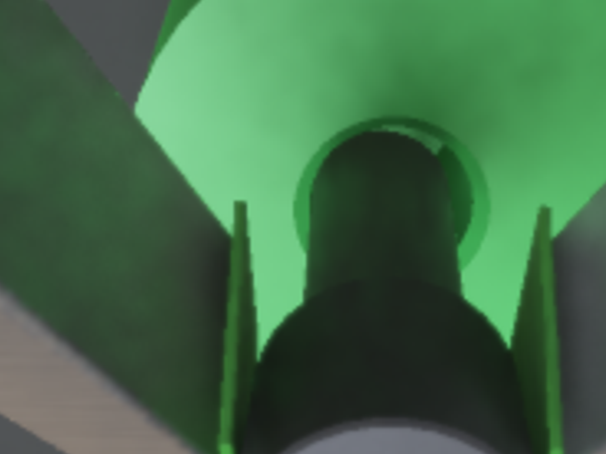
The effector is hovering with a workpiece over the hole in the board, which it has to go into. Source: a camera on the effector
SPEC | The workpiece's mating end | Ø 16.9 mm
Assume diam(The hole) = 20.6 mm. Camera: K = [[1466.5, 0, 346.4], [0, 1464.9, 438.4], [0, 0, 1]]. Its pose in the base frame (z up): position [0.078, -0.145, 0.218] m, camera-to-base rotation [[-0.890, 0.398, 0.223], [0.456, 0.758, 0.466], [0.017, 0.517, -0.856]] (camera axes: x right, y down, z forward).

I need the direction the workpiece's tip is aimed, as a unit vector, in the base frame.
[-0.02, 0.02, -1.00]
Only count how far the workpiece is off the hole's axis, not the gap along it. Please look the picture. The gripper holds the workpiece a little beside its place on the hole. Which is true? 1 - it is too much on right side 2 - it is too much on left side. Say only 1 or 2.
2
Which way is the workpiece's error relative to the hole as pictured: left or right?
Left
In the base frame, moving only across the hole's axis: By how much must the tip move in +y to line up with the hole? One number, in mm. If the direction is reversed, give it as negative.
2.6
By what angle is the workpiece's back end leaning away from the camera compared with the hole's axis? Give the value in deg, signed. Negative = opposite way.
-1
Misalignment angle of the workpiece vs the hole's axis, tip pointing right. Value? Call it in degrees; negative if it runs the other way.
2
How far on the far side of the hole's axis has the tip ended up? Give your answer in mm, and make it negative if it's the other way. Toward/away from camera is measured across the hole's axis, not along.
-2.3
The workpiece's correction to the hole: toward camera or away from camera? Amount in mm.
Away from camera, 2.3 mm.
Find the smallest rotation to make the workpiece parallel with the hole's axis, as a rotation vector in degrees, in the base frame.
[-1, -1, 0]
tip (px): (380, 196)
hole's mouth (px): (392, 211)
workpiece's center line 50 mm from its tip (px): (385, 391)
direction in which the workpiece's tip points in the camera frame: [0.01, -0.51, 0.86]
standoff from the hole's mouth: 0.4 mm
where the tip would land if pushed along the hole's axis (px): (380, 195)
